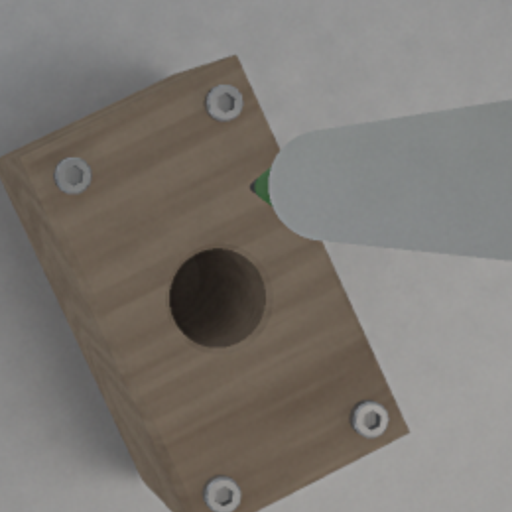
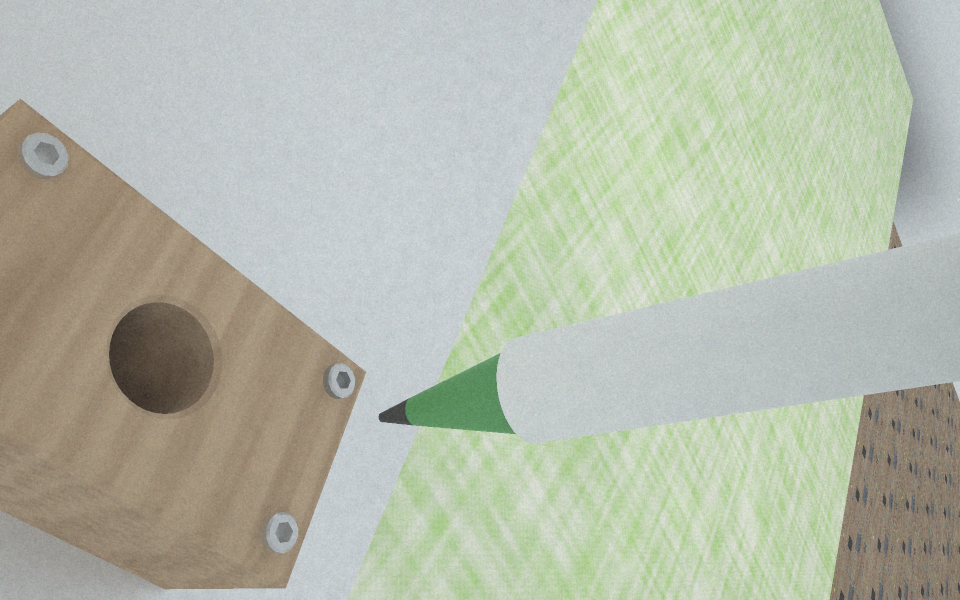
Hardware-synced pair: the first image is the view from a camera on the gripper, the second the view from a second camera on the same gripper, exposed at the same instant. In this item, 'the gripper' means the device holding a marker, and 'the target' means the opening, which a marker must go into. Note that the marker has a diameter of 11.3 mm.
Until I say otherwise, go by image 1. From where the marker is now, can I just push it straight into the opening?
Not yet. Tilt the marker's tail end 3° further from the camera, pivoting on its leading end. Shift the marker 15.3 mm toward the bottom of the picture and 7.4 mm further from the camera. Then slide it straight in.
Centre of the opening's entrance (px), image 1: (219, 298)
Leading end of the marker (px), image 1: (253, 187)
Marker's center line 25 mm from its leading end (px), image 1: (338, 184)
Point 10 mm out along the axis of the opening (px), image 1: (245, 307)
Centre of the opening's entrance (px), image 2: (167, 356)
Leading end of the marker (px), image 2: (381, 417)
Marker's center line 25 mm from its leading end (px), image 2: (559, 383)
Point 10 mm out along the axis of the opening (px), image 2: (212, 342)
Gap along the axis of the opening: 24.7 mm
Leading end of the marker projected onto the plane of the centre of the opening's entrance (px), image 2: (256, 440)
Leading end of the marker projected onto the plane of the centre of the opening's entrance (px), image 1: (189, 185)
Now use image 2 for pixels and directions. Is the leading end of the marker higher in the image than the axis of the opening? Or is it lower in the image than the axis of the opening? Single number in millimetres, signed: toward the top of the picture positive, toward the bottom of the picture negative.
-13.6
